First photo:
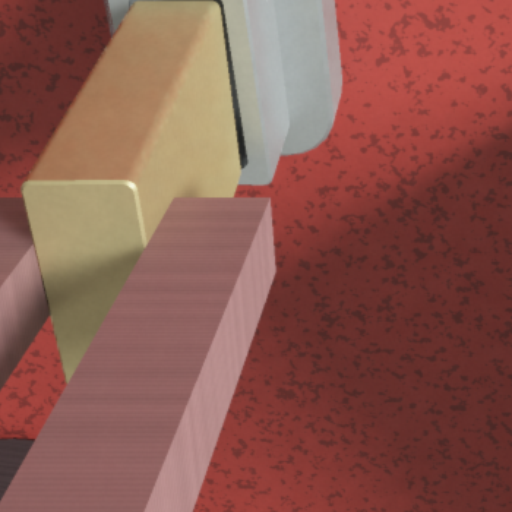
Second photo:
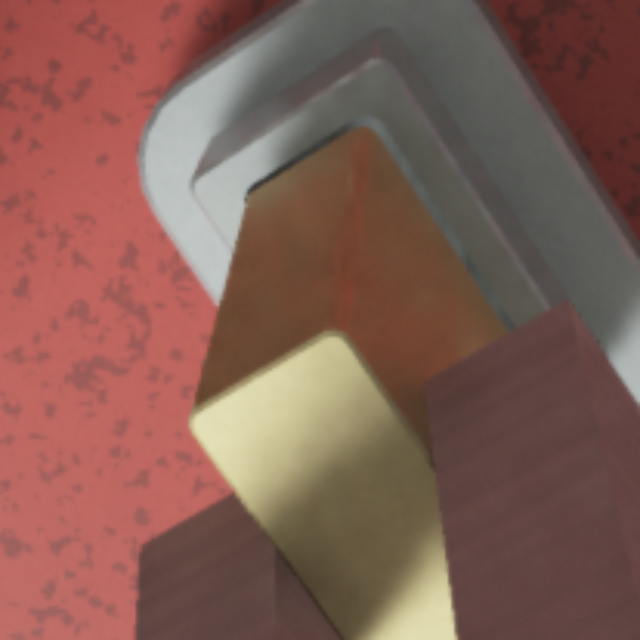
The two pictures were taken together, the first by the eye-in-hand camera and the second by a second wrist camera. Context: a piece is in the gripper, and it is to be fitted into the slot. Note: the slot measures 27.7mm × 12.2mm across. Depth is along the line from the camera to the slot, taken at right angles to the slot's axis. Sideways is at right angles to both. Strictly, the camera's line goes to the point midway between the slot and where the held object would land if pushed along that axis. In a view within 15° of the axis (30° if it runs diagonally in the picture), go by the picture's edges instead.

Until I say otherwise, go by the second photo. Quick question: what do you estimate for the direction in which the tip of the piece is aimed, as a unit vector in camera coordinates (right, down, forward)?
[0.09, -0.42, 0.90]
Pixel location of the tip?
(401, 303)
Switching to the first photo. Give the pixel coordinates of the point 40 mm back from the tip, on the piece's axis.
(105, 279)
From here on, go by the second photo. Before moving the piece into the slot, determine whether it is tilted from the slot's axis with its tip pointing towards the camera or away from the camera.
Towards
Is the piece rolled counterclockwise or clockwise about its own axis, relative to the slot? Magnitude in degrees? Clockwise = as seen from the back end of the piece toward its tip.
0°
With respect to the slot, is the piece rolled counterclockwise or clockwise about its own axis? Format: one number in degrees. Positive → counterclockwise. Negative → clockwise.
0
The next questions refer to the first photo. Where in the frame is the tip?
(188, 92)
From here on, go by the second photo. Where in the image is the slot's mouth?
(404, 302)
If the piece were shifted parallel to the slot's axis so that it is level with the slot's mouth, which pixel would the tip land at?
(401, 299)
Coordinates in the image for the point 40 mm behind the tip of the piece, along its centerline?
(382, 531)
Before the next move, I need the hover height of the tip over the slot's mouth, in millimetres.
1.3 mm
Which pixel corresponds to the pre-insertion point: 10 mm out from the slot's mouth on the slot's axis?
(400, 339)
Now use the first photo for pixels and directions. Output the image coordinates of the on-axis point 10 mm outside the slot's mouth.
(170, 128)
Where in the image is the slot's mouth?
(190, 85)
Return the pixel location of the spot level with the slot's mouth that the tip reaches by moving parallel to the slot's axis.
(190, 87)
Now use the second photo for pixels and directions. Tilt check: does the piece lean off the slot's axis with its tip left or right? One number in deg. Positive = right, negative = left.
-1
